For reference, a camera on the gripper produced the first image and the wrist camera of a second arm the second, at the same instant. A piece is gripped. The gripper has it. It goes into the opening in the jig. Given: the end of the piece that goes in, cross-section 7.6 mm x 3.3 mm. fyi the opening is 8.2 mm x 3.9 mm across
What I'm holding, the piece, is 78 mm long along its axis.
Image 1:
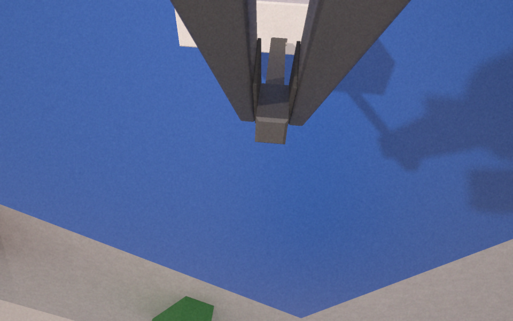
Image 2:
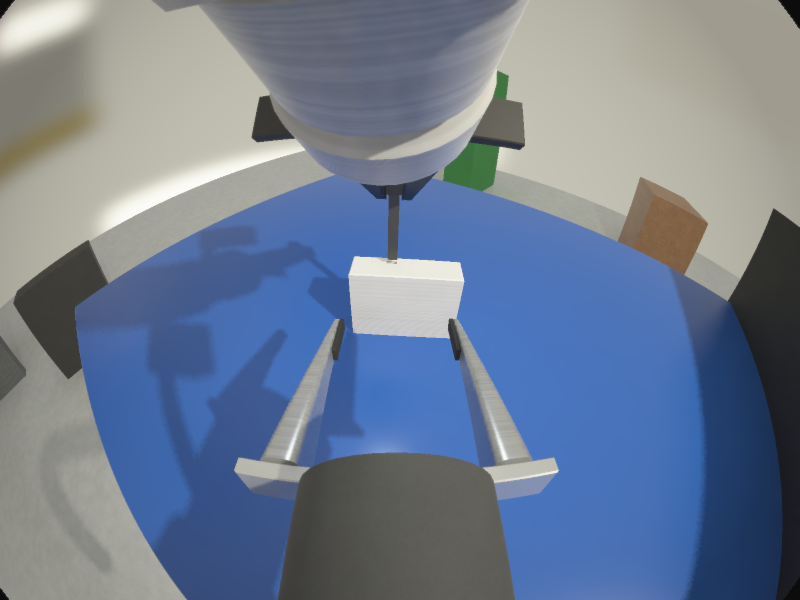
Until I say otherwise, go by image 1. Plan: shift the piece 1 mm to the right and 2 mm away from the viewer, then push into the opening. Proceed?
Yes. It's already straight, so go ahead.
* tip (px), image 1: (278, 41)
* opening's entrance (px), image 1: (279, 41)
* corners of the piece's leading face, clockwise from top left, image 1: (271, 37), (285, 38), (285, 44), (270, 43)
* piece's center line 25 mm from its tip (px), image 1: (276, 62)
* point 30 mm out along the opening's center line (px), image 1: (277, 67)
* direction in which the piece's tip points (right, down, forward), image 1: [0.09, -0.68, 0.73]
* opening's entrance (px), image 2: (391, 262)
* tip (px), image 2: (392, 258)
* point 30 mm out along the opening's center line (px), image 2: (392, 228)
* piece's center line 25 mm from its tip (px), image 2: (393, 230)
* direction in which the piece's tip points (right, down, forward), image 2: [-0.03, 0.76, 0.65]
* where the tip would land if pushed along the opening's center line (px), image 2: (392, 263)
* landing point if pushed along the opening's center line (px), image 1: (278, 37)
